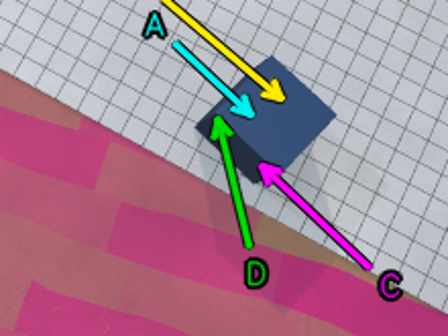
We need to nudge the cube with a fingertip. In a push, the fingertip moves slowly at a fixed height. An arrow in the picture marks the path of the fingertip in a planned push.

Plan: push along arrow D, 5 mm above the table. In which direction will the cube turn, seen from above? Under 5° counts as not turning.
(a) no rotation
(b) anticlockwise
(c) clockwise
c
